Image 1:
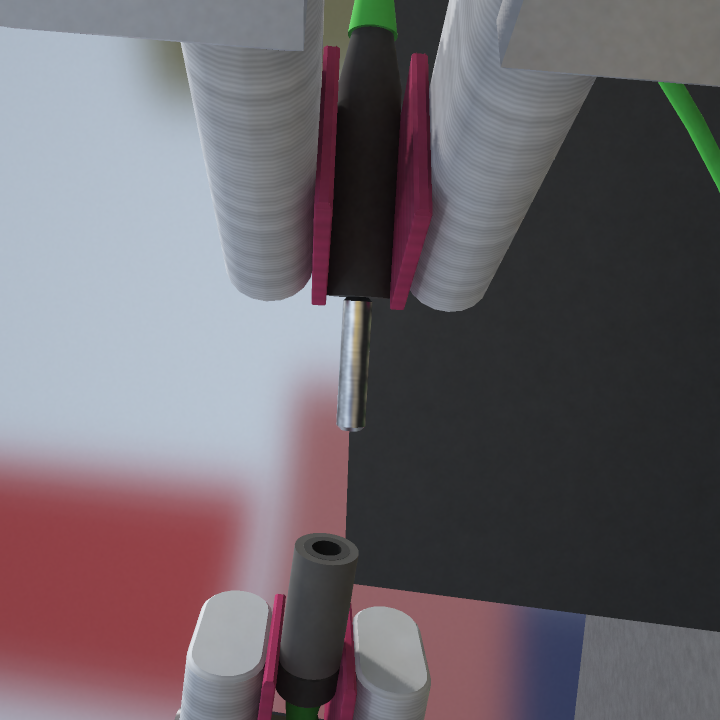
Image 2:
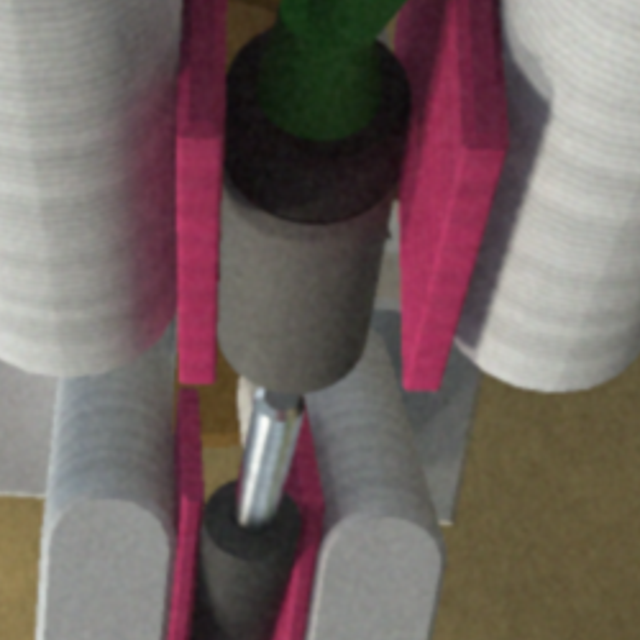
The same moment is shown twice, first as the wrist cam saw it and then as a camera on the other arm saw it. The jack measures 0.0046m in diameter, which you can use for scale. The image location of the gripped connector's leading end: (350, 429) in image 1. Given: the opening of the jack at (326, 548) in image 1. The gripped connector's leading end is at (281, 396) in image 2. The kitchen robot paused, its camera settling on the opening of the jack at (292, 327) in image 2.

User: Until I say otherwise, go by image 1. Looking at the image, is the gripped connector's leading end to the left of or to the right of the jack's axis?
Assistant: right
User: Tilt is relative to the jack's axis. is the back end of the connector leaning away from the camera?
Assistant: yes
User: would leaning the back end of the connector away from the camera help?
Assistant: no
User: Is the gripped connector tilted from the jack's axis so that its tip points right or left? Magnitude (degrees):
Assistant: 6° right
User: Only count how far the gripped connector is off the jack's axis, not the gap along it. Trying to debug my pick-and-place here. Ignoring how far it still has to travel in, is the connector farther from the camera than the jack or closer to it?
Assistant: Closer
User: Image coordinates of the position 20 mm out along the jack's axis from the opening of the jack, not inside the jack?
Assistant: (346, 423)
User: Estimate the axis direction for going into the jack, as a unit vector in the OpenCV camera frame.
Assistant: [-0.15, 0.97, 0.20]
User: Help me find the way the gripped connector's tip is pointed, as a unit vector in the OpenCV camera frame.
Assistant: [-0.06, 1.00, 0.06]
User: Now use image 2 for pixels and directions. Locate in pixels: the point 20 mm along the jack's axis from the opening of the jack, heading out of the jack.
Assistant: (277, 462)
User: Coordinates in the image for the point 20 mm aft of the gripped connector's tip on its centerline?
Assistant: (249, 531)
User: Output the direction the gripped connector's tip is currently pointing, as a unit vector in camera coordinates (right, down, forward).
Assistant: [0.15, -0.54, -0.83]
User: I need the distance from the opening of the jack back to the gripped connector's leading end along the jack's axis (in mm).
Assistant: 21.1
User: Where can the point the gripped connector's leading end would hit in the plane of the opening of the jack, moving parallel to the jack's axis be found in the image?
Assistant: (296, 246)
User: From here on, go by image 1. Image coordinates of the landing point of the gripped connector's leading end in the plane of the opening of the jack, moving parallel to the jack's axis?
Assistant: (328, 569)
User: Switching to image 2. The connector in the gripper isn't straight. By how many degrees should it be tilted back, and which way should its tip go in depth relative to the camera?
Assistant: 9°, tip toward the camera
